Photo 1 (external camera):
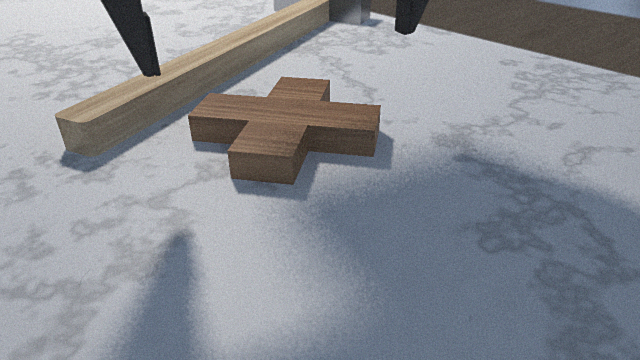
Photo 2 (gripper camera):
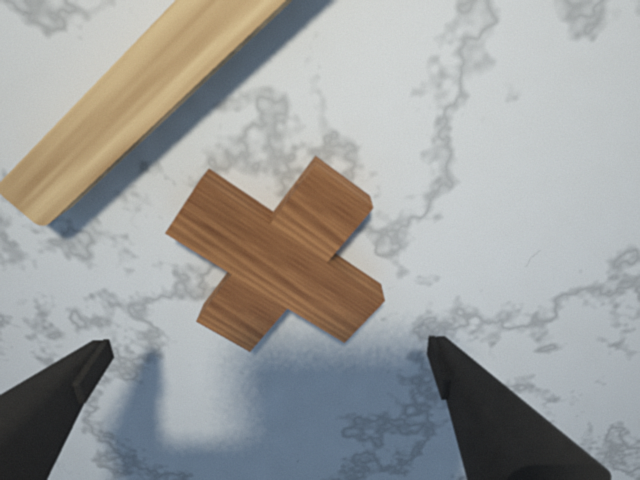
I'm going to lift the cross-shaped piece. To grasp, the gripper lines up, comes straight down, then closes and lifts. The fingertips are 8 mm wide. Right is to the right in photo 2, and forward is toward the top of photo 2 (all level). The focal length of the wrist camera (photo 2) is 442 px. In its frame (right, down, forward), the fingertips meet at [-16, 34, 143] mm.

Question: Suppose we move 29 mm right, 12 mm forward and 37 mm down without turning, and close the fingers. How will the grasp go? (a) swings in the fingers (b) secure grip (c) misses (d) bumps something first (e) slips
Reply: d
